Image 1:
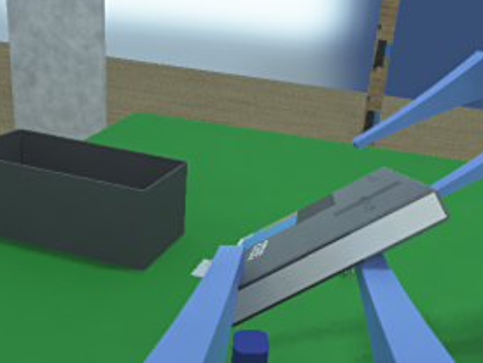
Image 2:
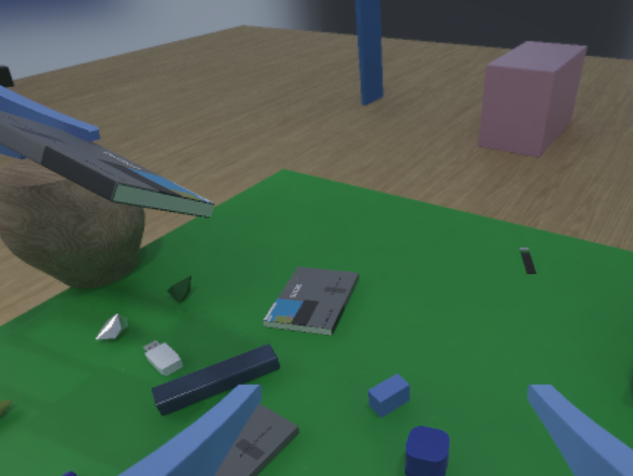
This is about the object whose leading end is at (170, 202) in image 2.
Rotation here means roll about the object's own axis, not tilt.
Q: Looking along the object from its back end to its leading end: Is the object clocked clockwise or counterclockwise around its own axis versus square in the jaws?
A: counterclockwise
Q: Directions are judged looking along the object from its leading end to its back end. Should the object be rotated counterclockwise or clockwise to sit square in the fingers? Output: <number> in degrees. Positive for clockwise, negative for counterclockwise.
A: -27
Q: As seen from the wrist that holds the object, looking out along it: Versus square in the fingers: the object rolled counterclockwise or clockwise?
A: counterclockwise
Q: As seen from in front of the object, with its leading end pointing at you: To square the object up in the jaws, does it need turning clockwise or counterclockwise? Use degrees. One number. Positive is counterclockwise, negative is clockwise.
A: 27
